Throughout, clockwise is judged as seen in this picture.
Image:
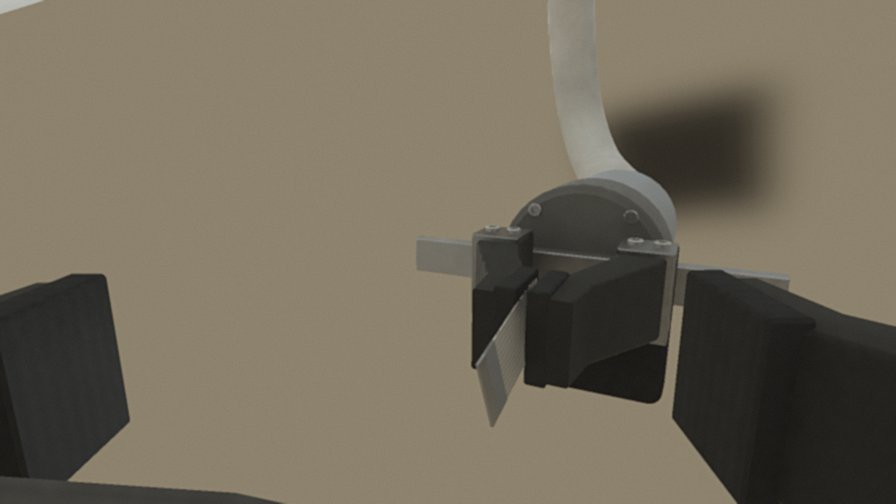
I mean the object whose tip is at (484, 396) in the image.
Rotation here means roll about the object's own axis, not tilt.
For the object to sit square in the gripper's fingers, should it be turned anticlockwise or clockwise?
clockwise

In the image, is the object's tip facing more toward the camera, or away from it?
toward
